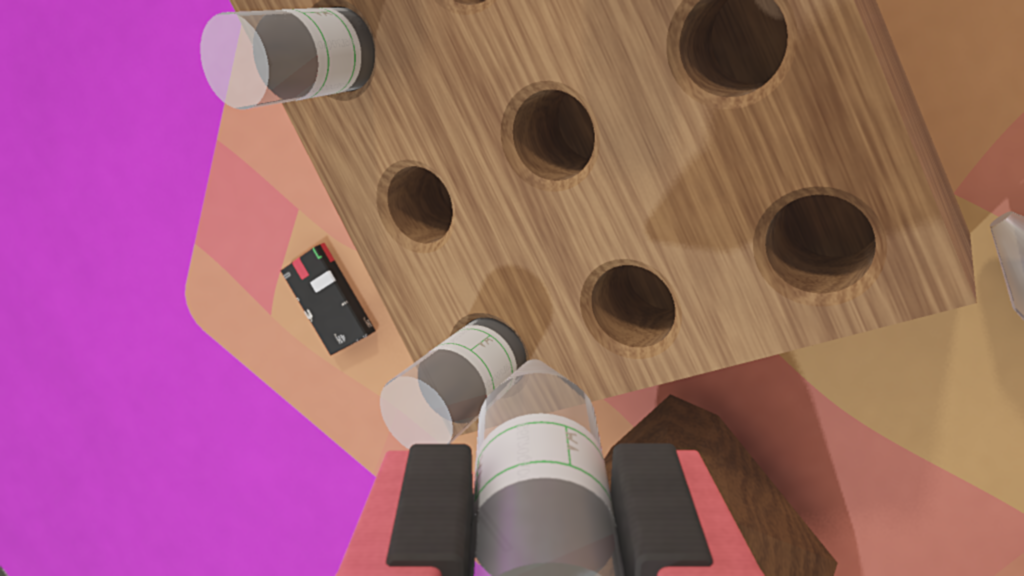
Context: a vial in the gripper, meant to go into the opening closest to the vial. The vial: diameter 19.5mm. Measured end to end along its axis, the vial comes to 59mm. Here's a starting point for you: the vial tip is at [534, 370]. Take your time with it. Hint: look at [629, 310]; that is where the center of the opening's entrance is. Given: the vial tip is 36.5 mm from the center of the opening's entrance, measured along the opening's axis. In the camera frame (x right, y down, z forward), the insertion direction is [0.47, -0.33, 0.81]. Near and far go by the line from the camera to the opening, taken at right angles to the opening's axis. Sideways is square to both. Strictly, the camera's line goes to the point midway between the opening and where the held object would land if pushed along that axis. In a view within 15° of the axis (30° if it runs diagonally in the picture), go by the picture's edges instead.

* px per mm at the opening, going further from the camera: 3.9
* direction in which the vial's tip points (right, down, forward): [0.00, -0.40, 0.92]
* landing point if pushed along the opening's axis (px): [606, 302]

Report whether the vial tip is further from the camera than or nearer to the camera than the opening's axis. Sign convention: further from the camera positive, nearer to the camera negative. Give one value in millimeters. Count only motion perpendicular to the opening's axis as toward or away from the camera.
2.8

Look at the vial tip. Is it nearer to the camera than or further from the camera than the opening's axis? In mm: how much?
further, 2.8 mm

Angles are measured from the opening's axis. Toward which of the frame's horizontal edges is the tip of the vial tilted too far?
Toward the top edge

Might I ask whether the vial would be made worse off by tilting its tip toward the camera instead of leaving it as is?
No

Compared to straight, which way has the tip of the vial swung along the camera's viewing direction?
Away from the camera
